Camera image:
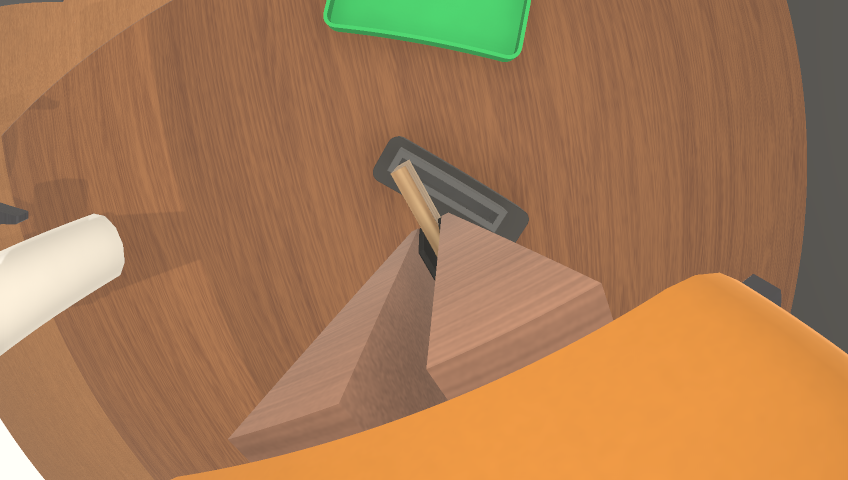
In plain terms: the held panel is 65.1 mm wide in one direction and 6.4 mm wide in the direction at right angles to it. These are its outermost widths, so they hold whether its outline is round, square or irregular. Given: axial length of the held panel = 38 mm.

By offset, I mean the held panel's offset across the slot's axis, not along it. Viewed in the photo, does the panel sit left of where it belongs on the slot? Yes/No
Yes
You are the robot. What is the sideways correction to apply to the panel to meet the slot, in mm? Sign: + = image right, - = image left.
+8.5 mm
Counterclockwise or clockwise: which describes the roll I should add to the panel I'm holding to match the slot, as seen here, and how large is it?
Counterclockwise, 31°.
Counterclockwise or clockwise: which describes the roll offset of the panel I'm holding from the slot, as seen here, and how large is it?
Clockwise, 31°.
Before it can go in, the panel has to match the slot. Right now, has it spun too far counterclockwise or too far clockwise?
clockwise
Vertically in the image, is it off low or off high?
Low
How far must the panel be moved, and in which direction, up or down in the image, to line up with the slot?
9.1 mm up
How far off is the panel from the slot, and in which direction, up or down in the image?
9.1 mm down
